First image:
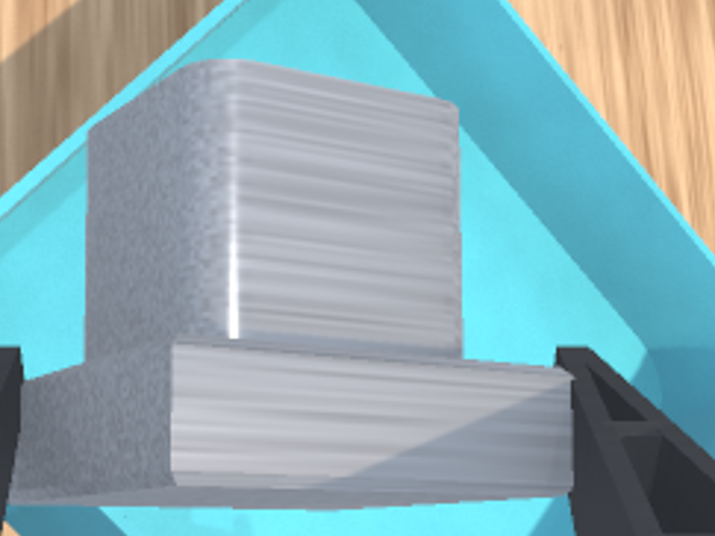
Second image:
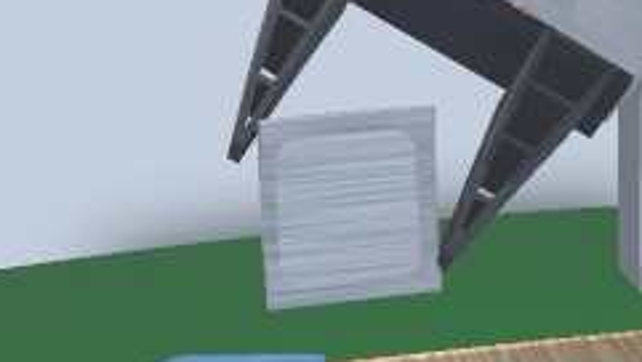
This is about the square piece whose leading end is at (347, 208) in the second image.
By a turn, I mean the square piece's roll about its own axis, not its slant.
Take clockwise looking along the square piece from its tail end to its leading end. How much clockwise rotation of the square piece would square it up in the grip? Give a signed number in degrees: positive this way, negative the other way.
-31
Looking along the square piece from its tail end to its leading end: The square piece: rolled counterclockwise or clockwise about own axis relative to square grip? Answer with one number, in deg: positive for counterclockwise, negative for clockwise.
-31
